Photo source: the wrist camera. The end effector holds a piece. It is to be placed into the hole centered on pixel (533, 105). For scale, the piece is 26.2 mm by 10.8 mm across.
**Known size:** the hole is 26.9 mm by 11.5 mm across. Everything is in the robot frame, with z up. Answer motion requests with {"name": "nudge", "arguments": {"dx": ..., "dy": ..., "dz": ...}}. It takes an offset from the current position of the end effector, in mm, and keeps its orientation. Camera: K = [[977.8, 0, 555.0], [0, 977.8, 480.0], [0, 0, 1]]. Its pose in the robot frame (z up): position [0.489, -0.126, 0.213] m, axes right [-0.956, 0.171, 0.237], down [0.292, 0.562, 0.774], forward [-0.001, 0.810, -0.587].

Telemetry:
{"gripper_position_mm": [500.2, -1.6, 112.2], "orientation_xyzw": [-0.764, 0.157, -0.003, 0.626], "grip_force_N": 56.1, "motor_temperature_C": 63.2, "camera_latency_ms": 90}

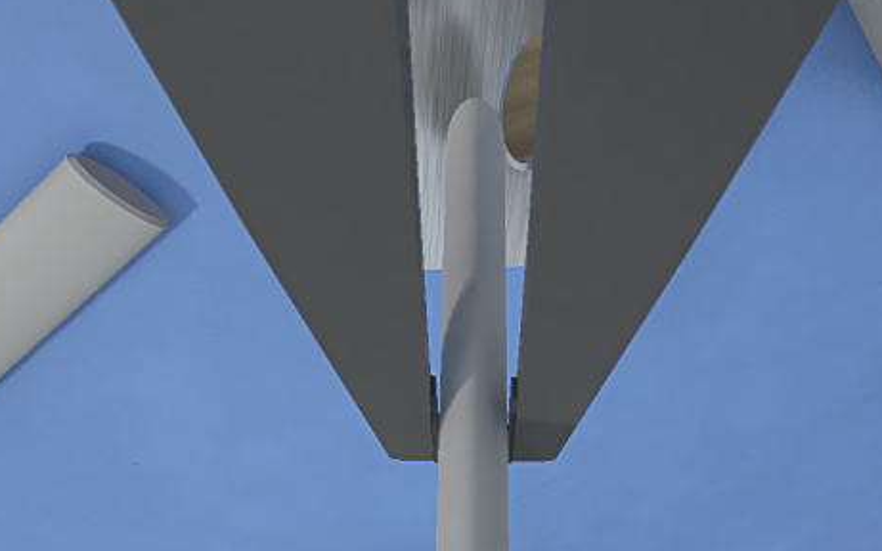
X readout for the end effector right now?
500.2 mm
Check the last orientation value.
[-0.764, 0.157, -0.003, 0.626]
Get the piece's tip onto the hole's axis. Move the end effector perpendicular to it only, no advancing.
{"name": "nudge", "arguments": {"dx": -13.2, "dy": 1.5, "dz": 0.0}}
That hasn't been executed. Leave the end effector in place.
{"name": "nudge", "arguments": {"dx": 0.0, "dy": 0.0, "dz": 0.0}}
